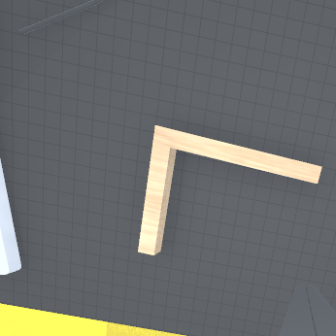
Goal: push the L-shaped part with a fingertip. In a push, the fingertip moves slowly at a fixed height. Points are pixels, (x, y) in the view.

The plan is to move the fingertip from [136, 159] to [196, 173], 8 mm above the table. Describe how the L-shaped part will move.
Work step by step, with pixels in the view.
In the view, it goes mostly right.
The center of mass is at [205, 174].
The push's line passes through the center of mass.
Pushing right, through the center of mass, slides it with almost no turn.
Answer: It slides along with almost no turn.
